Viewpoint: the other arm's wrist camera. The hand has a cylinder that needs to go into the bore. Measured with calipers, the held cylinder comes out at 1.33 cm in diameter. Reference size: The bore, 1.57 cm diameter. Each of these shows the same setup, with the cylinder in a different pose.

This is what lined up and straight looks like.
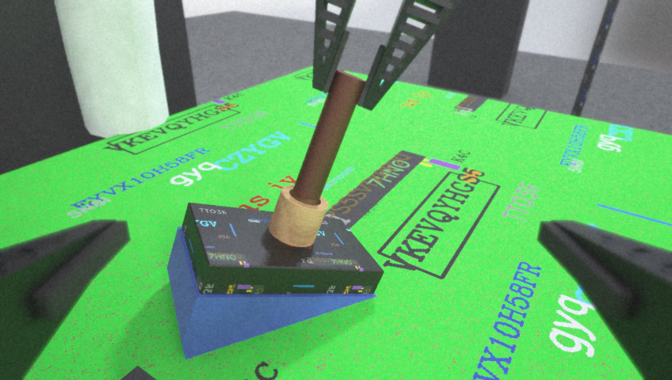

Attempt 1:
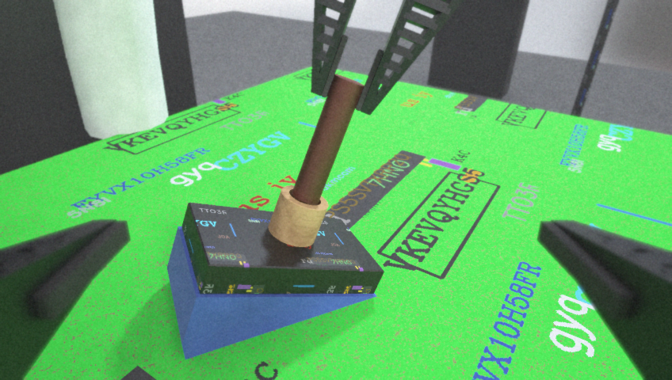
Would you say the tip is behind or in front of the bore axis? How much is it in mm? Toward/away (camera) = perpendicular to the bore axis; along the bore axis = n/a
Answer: 0.0 mm
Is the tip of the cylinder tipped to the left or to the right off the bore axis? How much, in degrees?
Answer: 0°
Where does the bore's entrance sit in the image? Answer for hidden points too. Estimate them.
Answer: [305, 196]
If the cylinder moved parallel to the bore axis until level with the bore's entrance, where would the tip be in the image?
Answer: [305, 196]
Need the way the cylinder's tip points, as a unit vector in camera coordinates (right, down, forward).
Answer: [-0.35, 0.87, 0.34]

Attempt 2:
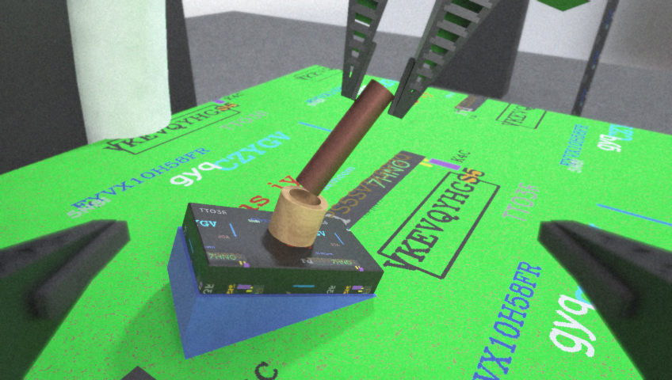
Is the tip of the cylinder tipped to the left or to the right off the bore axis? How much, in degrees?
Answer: left, 17°
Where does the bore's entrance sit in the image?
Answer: [305, 196]
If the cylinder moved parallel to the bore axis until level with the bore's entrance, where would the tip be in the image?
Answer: [303, 196]
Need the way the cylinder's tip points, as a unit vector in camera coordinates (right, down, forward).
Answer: [-0.61, 0.79, 0.10]

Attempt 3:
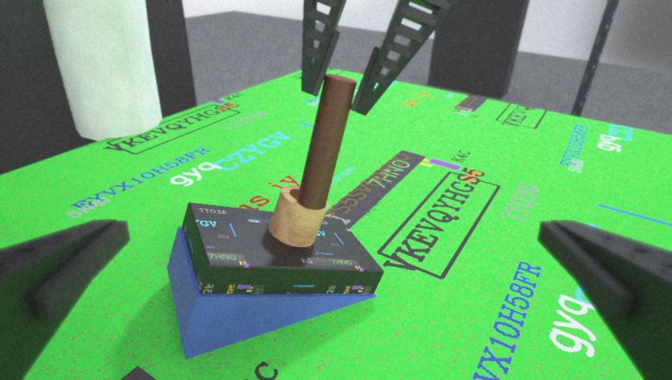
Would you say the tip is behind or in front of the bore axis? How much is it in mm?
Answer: in front, 6.2 mm
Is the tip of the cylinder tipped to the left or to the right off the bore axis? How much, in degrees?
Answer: right, 7°
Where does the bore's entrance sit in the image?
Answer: [305, 196]
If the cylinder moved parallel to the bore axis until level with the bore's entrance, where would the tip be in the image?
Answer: [310, 204]
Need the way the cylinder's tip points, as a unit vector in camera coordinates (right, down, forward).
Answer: [-0.23, 0.89, 0.39]

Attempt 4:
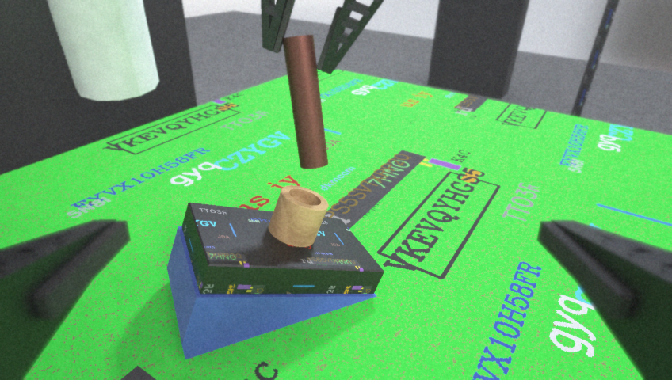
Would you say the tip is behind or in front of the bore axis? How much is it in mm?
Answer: behind, 5.2 mm
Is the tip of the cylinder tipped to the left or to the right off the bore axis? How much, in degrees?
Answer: right, 27°
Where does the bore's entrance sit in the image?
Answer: [305, 196]
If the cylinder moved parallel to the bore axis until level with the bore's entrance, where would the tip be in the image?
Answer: [304, 192]
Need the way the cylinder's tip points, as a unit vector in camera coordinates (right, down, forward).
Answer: [0.11, 0.94, 0.31]

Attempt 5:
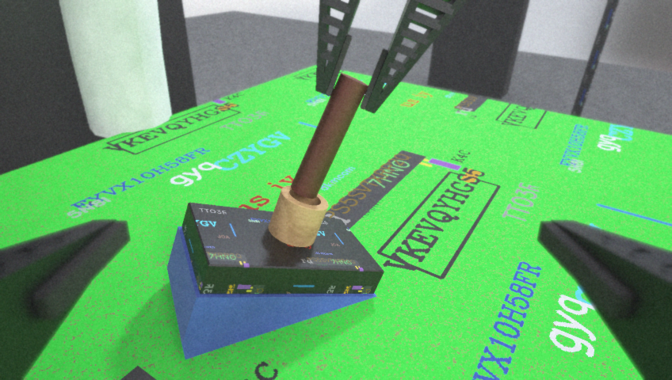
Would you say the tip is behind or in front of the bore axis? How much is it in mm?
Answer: behind, 3.9 mm
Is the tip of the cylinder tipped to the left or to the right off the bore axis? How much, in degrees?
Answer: left, 4°
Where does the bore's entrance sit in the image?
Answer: [305, 196]
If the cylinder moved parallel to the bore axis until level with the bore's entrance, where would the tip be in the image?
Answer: [303, 192]
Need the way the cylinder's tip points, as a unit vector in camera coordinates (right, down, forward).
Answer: [-0.41, 0.85, 0.33]

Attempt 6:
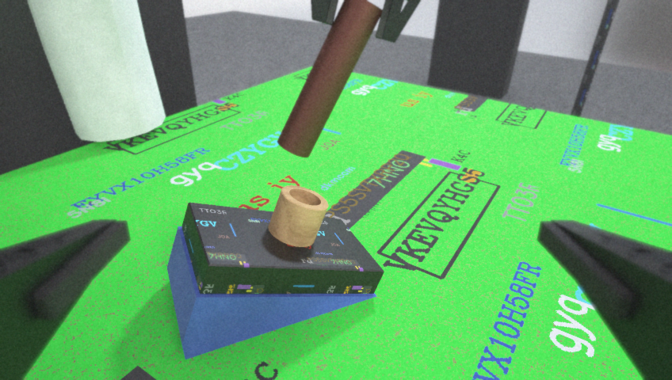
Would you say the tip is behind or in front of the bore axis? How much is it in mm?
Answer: in front, 30.3 mm
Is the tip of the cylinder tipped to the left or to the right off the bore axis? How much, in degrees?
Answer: left, 7°
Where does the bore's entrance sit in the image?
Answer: [305, 196]
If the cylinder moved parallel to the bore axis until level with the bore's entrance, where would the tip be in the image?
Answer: [270, 214]
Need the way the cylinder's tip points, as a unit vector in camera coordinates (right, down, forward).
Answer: [-0.46, 0.83, 0.33]

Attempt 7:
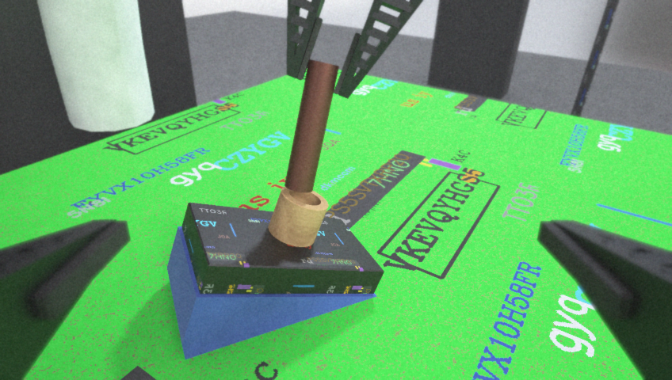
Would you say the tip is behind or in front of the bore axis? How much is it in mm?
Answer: in front, 0.5 mm
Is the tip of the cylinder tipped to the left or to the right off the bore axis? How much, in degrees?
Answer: right, 8°
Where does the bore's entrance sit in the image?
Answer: [305, 196]
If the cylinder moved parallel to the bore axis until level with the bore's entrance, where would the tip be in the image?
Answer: [296, 194]
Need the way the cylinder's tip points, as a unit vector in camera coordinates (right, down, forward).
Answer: [-0.21, 0.94, 0.27]
